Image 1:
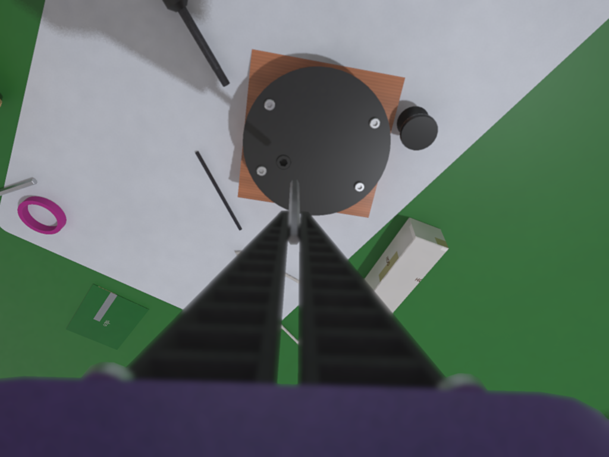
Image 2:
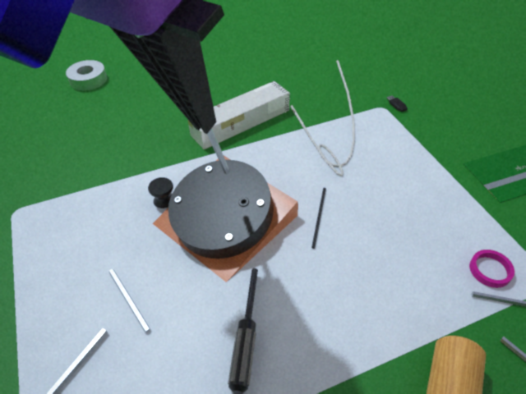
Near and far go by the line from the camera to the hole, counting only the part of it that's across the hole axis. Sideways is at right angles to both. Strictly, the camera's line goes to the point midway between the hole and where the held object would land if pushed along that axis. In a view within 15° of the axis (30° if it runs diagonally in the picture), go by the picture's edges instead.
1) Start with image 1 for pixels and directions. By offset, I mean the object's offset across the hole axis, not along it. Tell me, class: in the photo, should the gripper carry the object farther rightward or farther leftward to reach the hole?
It should carry it farther leftward.

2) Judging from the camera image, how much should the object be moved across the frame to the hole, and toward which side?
7.5 mm toward the left

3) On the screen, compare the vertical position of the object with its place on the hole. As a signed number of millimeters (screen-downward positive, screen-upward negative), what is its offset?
+1.8 mm

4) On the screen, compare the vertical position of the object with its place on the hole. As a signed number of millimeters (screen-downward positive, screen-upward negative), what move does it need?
-1.8 mm
